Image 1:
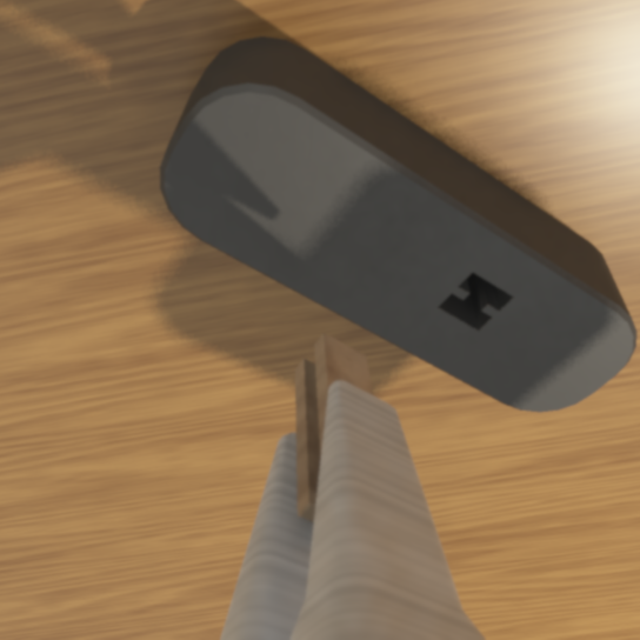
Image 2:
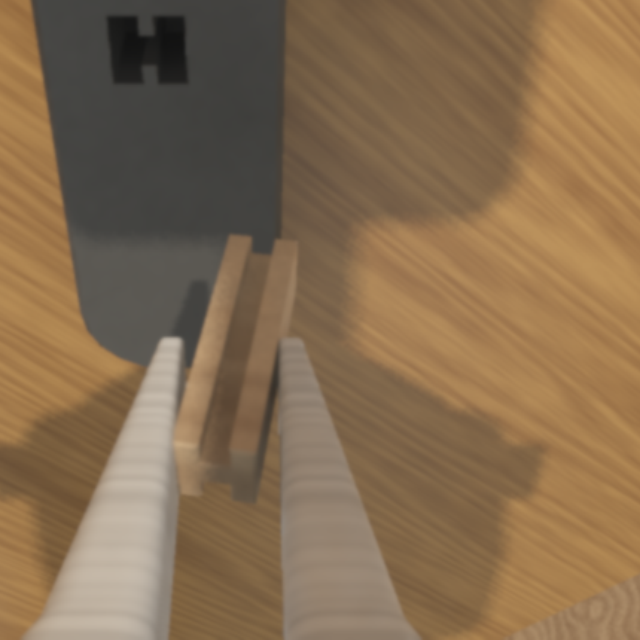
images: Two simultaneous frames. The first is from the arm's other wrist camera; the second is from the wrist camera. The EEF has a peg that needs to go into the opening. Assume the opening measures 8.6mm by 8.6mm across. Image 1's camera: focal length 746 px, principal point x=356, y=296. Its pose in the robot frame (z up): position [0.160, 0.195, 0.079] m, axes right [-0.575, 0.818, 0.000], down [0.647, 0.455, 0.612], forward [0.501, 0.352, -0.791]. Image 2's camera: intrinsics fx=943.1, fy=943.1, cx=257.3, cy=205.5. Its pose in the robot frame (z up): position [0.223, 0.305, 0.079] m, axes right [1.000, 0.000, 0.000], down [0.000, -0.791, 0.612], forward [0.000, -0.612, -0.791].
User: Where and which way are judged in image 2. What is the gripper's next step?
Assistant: Tilt the peg's back end 8.9 deg right, pivoting on its tip. Move the peg 15 mm left and 18 mm closer to the camera. Then slide it straight in.
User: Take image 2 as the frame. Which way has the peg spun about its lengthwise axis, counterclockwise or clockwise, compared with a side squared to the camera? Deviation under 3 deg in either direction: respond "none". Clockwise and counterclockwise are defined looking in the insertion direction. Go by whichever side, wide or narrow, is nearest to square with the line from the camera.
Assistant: Counterclockwise
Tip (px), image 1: x=330, y=361
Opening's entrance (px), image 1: x=475, y=302
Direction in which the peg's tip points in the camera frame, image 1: [-0.08, -0.50, 0.86]
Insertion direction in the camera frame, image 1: [0.00, -0.61, 0.79]
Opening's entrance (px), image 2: x=147, y=51
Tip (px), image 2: x=263, y=261
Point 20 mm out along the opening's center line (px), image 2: x=128, y=151
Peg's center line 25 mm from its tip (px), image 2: x=222, y=439
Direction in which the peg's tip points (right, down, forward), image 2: [0.16, -0.61, 0.77]
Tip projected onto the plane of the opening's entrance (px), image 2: x=263, y=186
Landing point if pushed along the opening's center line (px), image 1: x=333, y=301
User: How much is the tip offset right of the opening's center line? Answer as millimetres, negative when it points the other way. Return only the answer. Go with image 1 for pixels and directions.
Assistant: -23
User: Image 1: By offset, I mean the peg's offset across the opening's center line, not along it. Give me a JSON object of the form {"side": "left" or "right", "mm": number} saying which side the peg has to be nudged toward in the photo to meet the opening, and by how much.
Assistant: {"side": "right", "mm": 23}
